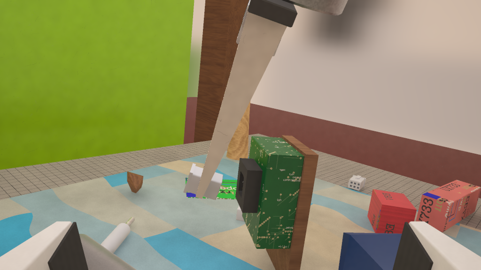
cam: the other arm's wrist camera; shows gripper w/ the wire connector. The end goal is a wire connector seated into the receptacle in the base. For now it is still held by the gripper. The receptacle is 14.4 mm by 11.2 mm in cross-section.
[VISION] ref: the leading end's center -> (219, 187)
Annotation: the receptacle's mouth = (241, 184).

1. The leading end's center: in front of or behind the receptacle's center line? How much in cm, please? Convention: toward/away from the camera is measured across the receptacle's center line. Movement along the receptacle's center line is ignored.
Can't tell exactly from this view: probably between 0.4 cm in front and 0.9 cm behind. I'd look again from closer, or from another side.
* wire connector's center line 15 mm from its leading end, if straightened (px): (196, 186)
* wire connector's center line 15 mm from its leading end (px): (197, 180)
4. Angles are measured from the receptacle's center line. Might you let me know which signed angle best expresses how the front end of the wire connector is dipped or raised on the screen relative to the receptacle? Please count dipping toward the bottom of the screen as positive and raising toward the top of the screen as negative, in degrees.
+15.4°
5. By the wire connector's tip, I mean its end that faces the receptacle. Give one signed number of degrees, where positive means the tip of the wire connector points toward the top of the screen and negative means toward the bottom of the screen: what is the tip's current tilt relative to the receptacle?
-15.4
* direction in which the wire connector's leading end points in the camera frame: [0.94, 0.31, 0.10]
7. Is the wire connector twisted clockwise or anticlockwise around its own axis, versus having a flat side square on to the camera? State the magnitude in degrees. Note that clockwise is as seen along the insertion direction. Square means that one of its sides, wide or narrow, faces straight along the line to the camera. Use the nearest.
33.0° clockwise
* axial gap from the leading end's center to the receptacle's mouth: 1.3 cm
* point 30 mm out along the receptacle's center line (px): (193, 182)
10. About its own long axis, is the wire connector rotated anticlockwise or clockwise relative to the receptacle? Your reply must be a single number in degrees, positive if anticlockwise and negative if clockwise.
-13.3
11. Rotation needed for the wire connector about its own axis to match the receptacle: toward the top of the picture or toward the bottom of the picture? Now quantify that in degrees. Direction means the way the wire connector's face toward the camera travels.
13.3° up
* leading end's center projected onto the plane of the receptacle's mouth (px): (238, 188)
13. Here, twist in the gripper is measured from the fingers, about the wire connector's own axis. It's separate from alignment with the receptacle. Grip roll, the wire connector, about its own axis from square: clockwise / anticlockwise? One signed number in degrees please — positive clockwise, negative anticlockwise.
-4.3
